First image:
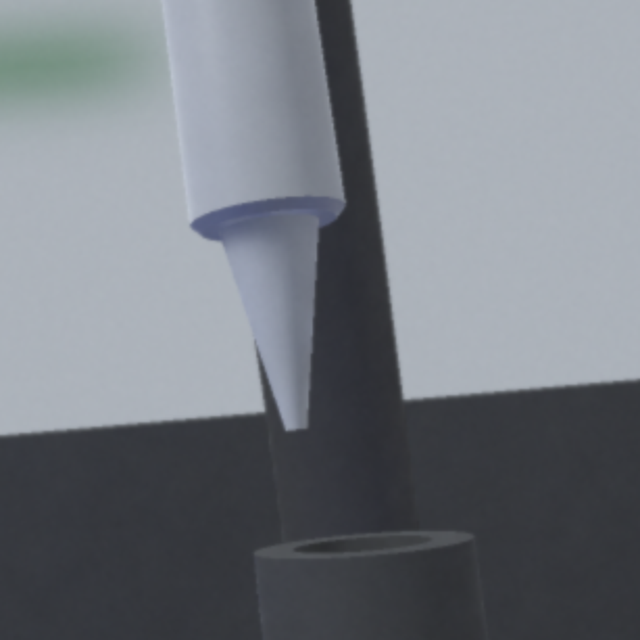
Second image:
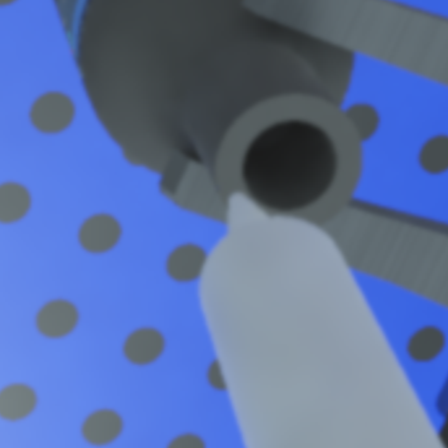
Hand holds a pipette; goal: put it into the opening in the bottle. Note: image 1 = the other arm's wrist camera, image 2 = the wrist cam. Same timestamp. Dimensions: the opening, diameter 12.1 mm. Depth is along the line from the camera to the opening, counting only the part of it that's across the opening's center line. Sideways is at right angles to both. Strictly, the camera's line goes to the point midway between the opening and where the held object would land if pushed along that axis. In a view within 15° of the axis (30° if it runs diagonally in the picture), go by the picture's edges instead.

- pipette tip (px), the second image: [237, 200]
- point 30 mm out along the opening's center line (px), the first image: [321, 203]
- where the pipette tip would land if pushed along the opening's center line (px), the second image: [219, 166]
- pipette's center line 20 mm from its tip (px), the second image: [271, 281]
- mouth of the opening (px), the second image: [290, 165]
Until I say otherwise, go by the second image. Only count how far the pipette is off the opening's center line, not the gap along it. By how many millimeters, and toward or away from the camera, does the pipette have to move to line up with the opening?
4.7 mm away from the camera.
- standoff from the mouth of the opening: 10.2 mm
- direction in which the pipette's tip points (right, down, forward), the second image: [-0.10, -0.28, 0.96]
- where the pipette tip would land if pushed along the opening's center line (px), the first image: [309, 540]
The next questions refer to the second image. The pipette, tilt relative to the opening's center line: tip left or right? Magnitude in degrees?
2.1 deg right
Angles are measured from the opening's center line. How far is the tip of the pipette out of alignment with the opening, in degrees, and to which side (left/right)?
2.1 degrees, right
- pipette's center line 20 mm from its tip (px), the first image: [268, 223]
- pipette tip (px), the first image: [296, 429]
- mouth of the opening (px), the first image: [362, 544]
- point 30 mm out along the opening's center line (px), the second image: [361, 278]
